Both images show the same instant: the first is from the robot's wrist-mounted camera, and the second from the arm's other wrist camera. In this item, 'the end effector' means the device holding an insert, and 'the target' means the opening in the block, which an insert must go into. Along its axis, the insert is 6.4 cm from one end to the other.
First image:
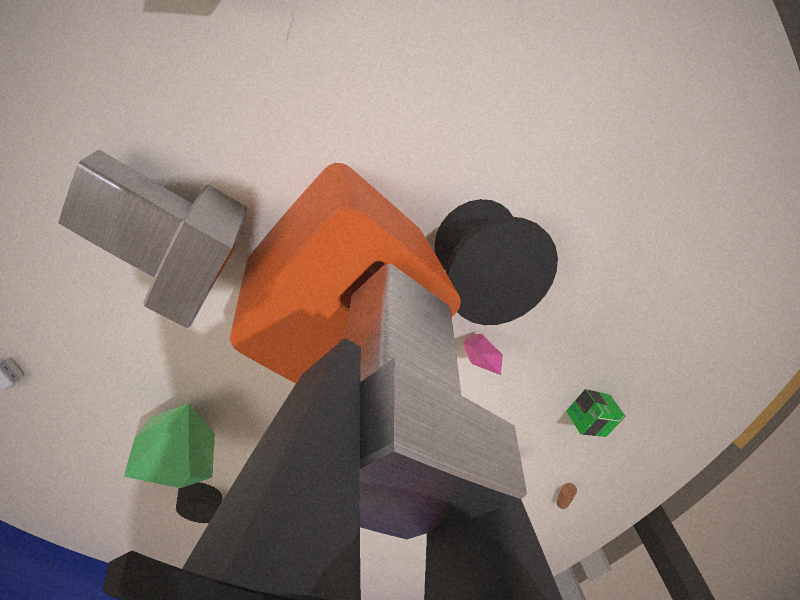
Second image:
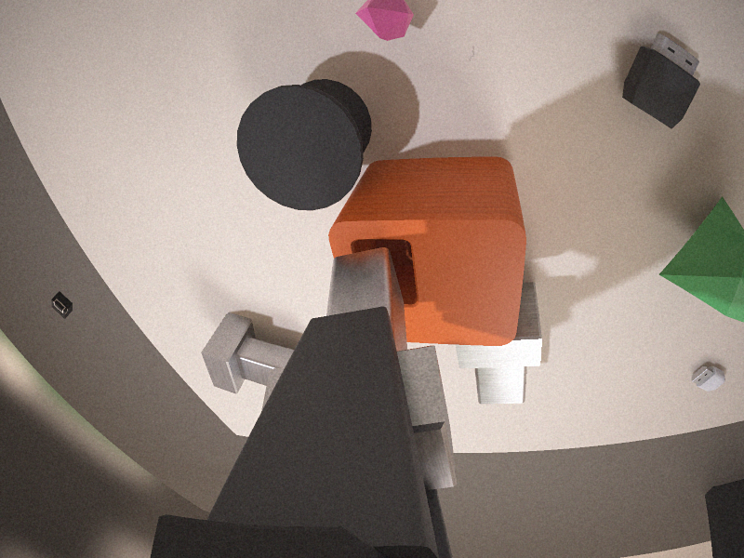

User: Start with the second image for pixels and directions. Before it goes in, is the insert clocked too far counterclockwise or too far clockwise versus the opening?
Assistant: counterclockwise
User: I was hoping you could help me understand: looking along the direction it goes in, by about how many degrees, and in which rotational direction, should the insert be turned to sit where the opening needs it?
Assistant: 4° clockwise
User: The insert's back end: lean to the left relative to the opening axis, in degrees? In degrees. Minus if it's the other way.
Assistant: -13
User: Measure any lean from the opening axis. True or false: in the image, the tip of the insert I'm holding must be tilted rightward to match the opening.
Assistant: True
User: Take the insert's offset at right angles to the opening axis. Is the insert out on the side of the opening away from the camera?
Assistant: Yes
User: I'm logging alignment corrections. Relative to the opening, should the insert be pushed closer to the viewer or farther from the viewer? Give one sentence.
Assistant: It should be pushed closer to the viewer.
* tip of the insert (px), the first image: (401, 303)
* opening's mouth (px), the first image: (388, 304)
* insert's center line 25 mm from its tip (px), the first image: (401, 365)
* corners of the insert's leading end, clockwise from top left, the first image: (348, 298), (387, 261), (453, 308), (412, 339)
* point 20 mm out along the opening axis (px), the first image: (400, 343)
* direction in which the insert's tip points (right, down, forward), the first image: [0.00, -0.65, 0.76]
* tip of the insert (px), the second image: (370, 283)
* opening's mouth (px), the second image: (386, 275)
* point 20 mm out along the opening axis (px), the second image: (372, 316)
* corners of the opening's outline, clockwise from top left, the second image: (351, 241), (409, 240), (417, 306), (366, 304)
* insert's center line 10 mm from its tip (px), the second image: (369, 304)
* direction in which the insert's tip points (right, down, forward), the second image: [0.00, -0.65, 0.76]
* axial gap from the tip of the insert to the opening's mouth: 4.8 mm
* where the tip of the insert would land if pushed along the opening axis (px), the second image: (373, 274)
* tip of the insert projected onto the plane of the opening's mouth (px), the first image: (398, 295)
